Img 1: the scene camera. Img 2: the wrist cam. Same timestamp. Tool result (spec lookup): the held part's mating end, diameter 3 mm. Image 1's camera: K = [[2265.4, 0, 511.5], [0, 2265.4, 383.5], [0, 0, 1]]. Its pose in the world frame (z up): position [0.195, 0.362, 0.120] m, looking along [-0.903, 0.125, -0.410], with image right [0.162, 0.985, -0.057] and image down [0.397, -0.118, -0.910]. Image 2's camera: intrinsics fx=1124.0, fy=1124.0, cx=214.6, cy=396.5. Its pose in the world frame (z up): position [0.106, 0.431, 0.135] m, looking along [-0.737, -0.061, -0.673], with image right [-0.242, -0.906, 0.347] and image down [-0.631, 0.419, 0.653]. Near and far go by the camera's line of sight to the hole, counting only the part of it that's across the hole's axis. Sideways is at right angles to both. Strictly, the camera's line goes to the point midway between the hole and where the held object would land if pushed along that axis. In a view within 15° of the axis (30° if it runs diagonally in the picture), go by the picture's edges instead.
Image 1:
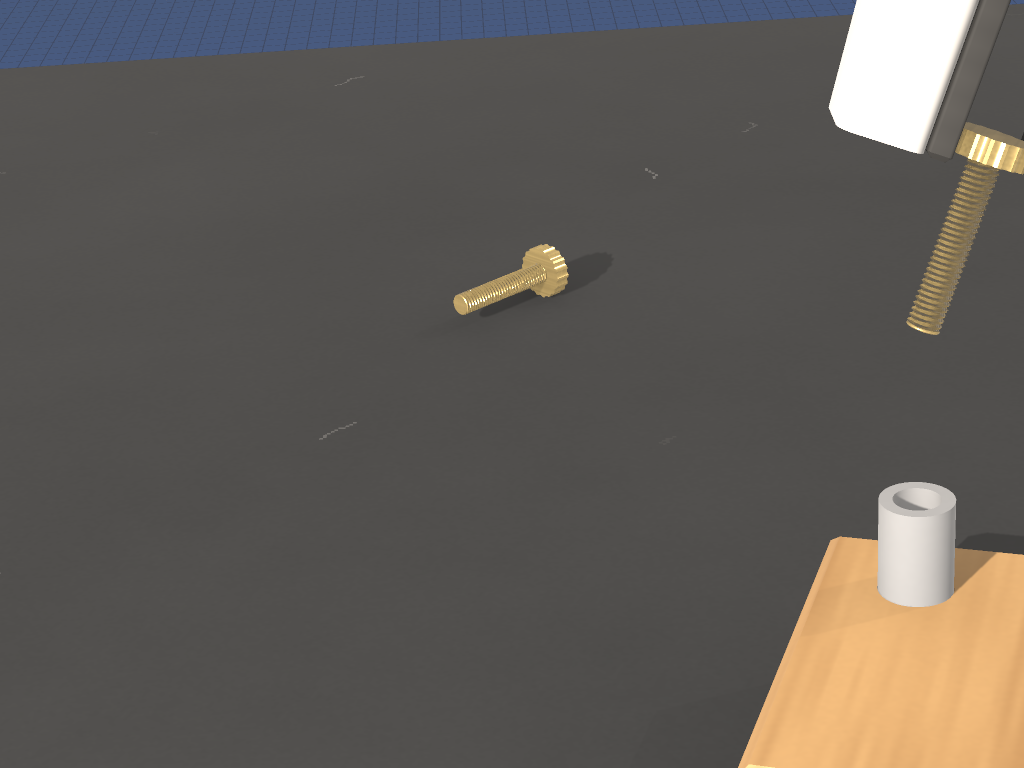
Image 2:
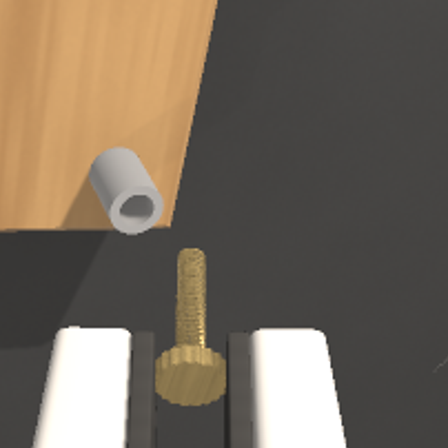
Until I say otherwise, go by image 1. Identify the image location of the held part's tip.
(922, 328)
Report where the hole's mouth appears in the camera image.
(917, 499)
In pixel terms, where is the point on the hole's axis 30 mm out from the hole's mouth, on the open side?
(923, 183)
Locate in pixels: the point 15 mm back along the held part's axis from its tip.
(985, 159)
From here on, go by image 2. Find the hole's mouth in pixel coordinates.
(136, 210)
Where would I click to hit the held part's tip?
(191, 256)
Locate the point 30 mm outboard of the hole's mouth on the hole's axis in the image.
(223, 366)
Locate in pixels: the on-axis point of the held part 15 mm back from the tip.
(190, 367)
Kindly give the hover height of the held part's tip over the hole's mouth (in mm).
19.5 mm
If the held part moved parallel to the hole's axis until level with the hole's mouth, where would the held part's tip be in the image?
(136, 163)
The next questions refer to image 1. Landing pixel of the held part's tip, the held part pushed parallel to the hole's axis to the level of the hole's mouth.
(918, 534)
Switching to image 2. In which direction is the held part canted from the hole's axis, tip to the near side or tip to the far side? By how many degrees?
Near side, 1°
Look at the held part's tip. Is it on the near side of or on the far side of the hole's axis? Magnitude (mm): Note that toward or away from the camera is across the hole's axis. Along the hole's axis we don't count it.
Near side, 6.0 mm
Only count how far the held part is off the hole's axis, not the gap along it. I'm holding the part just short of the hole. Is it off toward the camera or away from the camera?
It's off toward the camera.
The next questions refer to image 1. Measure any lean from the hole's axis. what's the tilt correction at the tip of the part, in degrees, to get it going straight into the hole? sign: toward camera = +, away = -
-11°
